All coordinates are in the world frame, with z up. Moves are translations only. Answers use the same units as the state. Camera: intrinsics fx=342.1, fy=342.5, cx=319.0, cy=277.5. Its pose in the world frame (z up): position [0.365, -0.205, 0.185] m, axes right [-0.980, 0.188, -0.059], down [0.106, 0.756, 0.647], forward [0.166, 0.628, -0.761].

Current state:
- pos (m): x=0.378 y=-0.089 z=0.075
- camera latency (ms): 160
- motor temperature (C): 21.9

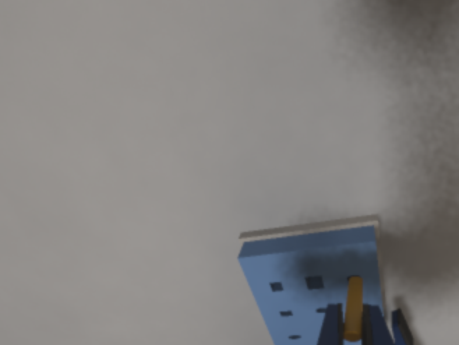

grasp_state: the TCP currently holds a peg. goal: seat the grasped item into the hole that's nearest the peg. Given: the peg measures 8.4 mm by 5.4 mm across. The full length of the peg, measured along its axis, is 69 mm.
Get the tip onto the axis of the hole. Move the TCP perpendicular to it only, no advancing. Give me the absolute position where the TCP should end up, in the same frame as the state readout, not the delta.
x=0.379 y=-0.089 z=0.075
